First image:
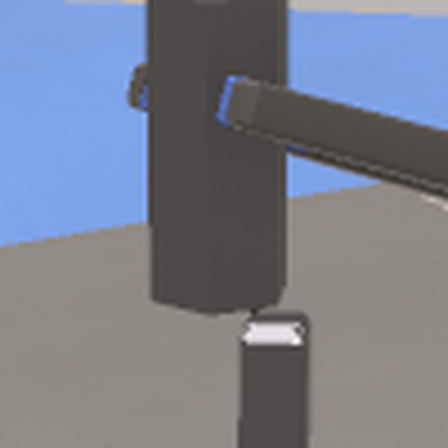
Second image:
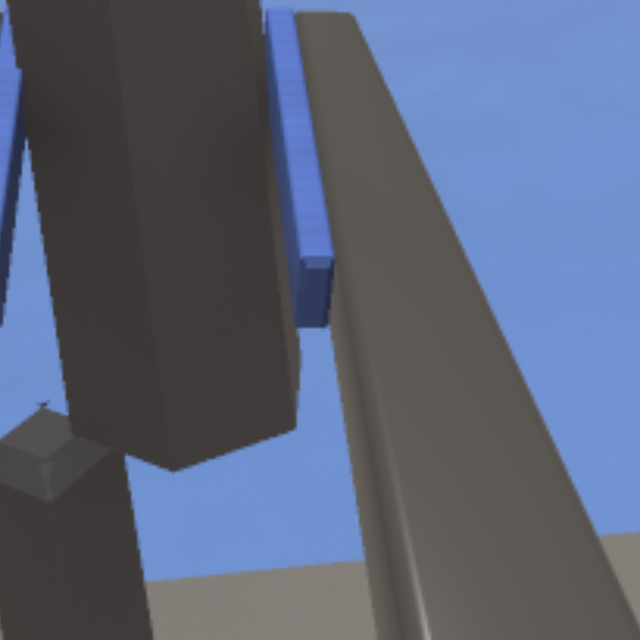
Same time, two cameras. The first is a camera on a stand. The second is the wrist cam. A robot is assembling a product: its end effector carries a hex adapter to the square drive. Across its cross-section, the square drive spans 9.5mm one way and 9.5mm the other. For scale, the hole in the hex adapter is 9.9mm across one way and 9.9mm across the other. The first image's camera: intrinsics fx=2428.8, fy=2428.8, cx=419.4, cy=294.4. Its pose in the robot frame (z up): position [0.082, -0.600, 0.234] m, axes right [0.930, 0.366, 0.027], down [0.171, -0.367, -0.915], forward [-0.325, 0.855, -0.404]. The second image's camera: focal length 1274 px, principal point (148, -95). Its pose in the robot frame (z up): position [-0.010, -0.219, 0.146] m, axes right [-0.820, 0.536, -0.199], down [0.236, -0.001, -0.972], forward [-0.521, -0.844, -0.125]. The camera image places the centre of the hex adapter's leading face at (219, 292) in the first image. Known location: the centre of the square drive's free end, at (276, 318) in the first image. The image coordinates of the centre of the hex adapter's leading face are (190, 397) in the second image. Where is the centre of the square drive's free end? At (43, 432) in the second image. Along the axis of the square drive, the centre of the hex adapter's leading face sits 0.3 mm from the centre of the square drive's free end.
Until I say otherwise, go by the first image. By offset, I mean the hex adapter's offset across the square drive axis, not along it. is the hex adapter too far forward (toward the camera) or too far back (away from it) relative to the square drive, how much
too far back, 9.8 mm

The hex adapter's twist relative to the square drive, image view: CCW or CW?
CW

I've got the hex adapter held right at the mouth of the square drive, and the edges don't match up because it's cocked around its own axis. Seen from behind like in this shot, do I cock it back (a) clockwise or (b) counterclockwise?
b

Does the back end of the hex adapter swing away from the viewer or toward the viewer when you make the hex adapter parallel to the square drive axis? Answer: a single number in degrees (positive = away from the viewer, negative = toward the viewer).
0

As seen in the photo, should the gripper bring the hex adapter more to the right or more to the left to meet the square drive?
It should bring it more to the right.

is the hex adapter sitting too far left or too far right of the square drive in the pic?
too far left

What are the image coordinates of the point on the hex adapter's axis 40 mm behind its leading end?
(217, 21)

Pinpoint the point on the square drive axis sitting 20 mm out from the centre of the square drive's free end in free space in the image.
(278, 182)

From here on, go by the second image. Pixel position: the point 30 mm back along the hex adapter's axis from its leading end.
(146, 60)

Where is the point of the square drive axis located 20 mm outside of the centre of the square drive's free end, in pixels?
(5, 209)

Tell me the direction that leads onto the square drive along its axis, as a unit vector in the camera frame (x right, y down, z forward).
[0.14, 0.97, 0.18]

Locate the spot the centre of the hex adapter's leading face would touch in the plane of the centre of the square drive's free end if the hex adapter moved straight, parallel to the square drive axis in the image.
(190, 400)

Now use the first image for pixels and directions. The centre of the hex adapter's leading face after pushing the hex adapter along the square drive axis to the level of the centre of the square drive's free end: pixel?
(219, 294)
